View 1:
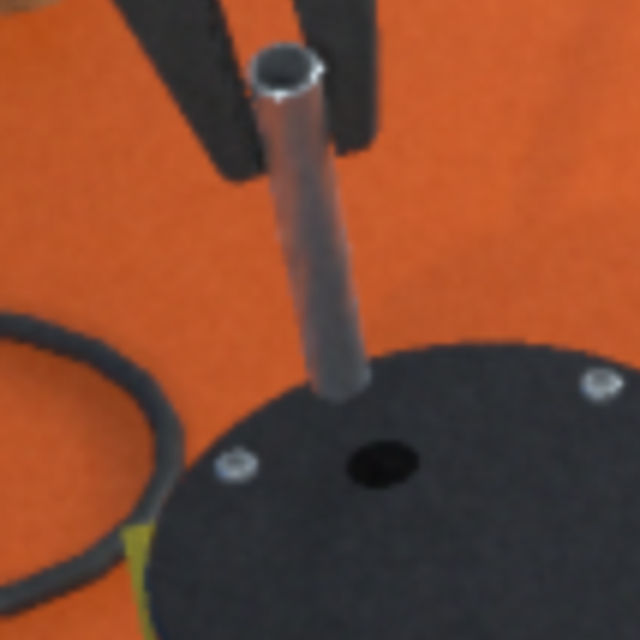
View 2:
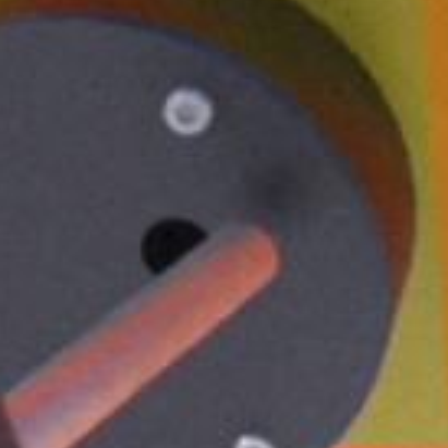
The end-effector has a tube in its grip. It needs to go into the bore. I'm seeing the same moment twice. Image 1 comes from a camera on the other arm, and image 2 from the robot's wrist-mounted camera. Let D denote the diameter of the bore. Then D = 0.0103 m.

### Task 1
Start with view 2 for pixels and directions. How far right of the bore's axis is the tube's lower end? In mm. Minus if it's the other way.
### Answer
7.7
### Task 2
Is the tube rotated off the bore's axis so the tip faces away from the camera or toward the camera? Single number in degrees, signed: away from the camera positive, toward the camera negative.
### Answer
-9
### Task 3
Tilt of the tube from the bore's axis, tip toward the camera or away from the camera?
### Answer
toward
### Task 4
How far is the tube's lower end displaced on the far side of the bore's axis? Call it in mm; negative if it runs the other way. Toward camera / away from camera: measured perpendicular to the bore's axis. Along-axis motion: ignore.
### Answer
-8.9
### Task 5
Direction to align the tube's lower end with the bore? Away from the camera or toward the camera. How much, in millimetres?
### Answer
away, 8.9 mm
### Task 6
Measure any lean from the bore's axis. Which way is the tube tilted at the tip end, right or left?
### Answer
Right
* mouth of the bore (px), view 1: (382, 464)
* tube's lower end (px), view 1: (338, 375)
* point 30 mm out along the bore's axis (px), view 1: (356, 286)
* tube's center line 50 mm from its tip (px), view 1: (297, 149)
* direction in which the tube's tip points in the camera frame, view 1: [0.01, 0.56, 0.83]
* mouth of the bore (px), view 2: (177, 252)
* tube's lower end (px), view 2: (245, 254)
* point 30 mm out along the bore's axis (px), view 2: (104, 378)
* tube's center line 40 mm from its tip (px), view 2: (31, 424)
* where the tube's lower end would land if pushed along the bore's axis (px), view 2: (260, 223)
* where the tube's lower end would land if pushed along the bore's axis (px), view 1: (345, 419)
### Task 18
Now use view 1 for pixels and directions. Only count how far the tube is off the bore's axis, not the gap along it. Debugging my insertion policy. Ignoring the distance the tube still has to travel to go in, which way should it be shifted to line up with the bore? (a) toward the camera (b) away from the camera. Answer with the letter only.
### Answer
a
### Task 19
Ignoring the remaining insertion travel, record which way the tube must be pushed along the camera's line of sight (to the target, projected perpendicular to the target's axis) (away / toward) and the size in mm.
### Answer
Toward, 11.0 mm
